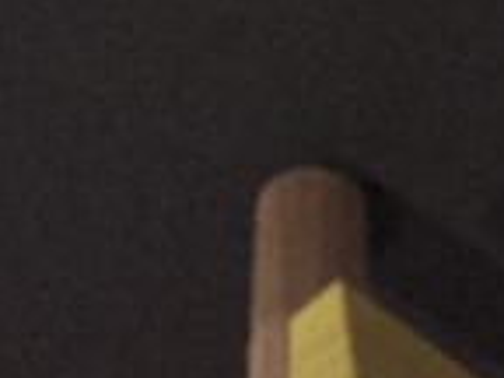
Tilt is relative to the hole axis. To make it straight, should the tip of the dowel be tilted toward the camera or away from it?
The tip should be tilted 7° toward the camera.

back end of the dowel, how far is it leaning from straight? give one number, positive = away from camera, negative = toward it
-7°

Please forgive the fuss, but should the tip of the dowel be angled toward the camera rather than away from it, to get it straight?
Yes

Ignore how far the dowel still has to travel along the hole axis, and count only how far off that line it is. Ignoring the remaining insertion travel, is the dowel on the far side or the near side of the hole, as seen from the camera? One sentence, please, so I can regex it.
It is on the near side.

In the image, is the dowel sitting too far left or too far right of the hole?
Left

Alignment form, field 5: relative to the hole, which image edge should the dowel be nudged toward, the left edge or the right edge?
Right edge

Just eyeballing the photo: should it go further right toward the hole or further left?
It should go further right.
